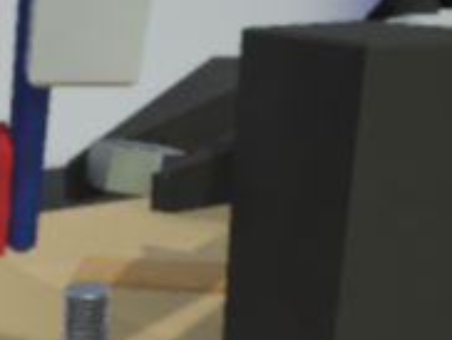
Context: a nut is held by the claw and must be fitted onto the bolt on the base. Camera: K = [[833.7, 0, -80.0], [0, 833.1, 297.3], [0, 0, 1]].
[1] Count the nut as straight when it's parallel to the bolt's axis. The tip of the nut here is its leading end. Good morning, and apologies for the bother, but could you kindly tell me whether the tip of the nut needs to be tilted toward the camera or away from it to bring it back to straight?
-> Away
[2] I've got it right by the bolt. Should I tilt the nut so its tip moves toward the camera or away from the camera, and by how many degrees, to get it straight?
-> Tip away from the camera, 4°
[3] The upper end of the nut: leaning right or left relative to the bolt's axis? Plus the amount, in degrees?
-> right, 10°
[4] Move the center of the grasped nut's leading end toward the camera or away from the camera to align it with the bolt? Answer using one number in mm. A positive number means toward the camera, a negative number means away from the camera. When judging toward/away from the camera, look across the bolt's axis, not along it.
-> 2
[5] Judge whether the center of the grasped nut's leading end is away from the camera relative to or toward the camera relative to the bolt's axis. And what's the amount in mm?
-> away, 2 mm
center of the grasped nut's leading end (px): (129,188)
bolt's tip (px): (86,288)
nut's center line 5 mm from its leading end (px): (134,164)
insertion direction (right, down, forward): [0.06, 0.94, 0.33]
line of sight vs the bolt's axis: 71°
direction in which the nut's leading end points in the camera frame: [-0.12, 0.95, 0.30]
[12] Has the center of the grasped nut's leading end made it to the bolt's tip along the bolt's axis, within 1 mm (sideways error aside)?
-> no
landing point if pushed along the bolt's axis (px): (127,285)
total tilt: 10°
